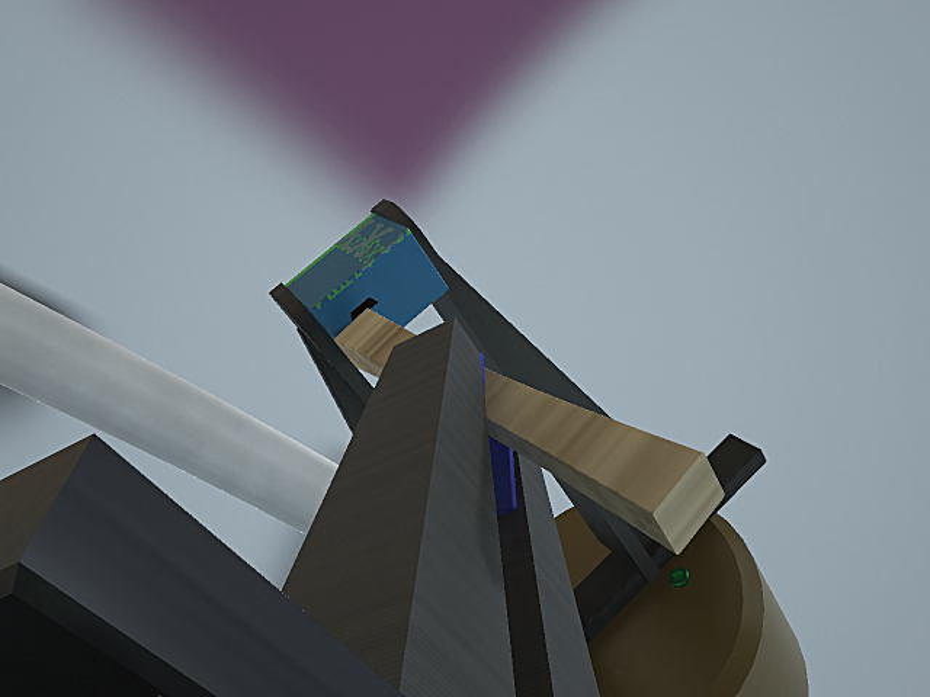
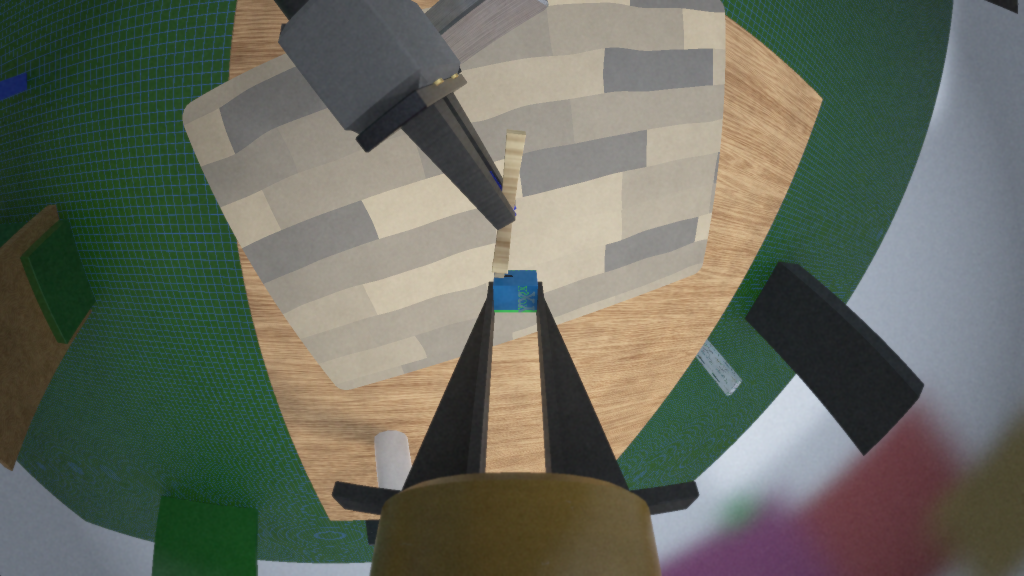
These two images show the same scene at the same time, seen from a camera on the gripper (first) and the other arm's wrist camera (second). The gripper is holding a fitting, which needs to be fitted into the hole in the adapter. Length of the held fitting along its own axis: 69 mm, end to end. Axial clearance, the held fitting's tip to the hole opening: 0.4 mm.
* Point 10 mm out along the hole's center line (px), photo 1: [386, 326]
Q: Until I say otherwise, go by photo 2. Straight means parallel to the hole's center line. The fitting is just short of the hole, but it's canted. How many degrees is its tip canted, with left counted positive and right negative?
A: +7°
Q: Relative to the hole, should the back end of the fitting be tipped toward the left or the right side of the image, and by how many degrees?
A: Toward the left side, 7 degrees
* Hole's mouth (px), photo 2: [507, 276]
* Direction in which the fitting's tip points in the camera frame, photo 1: [-0.56, -0.24, 0.79]
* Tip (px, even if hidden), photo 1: [349, 331]
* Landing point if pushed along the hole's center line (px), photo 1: [348, 331]
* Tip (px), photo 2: [499, 277]
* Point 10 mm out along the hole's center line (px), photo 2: [507, 258]
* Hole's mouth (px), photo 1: [362, 309]
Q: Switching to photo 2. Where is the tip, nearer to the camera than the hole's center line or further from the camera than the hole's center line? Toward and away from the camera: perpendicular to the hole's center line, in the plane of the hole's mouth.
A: Nearer
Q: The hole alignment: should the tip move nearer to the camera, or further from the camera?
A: Further
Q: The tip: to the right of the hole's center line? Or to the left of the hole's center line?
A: Left
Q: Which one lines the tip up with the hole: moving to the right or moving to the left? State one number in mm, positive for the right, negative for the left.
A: 4
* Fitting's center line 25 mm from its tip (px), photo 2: [504, 230]
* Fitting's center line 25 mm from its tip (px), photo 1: [430, 372]
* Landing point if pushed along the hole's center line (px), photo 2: [499, 277]
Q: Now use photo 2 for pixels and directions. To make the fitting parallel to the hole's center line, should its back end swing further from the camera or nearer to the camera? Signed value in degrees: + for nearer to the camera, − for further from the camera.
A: -1
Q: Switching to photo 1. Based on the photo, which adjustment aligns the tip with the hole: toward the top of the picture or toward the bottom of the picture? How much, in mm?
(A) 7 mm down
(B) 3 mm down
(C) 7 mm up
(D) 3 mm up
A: D
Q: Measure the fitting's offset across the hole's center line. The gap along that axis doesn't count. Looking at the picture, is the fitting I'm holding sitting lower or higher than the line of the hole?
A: lower
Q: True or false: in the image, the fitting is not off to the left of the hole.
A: False
